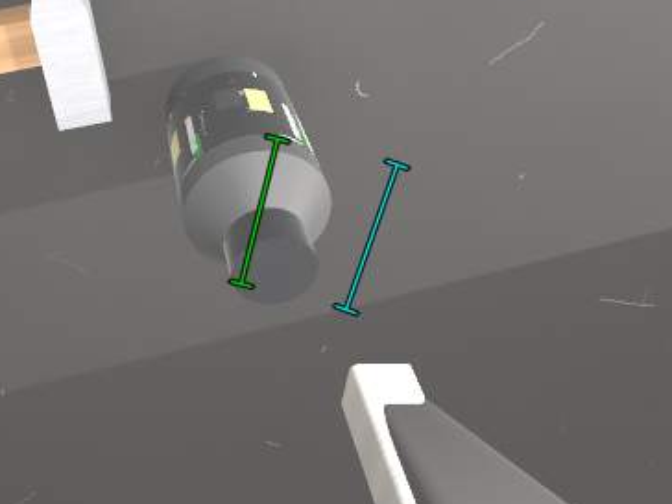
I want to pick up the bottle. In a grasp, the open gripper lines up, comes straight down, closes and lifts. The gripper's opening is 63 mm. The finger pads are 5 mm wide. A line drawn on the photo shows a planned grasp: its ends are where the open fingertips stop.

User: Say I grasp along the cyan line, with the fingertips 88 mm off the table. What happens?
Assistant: The fingers miss it, and close on air.
